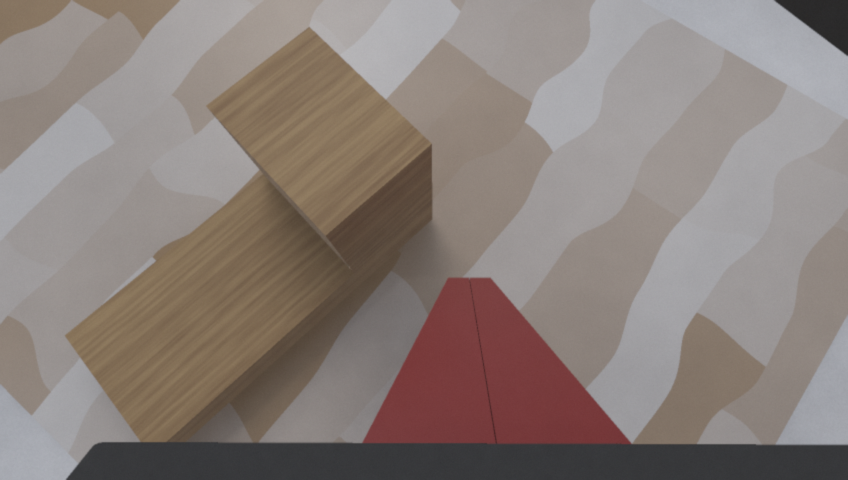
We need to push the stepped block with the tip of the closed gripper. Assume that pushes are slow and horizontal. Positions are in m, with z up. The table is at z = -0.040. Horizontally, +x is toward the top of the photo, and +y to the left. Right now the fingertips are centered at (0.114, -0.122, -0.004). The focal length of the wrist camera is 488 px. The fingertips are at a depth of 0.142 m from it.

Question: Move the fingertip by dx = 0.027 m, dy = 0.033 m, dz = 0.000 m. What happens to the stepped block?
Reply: It slides, and turns counterclockwise by about 10° (seen from above).

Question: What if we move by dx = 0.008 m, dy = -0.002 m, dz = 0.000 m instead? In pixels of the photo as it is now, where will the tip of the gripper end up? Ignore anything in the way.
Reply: (473, 276)

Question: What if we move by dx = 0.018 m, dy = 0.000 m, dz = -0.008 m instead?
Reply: (465, 249)

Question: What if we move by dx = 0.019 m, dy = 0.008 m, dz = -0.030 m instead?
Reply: (440, 262)

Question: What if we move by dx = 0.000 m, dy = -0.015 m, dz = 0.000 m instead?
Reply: (520, 302)

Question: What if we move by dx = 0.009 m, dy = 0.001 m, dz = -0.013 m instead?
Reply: (460, 281)

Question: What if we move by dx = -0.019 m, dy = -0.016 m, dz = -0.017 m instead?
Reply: (516, 372)

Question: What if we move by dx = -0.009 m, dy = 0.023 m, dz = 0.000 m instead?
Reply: (388, 334)
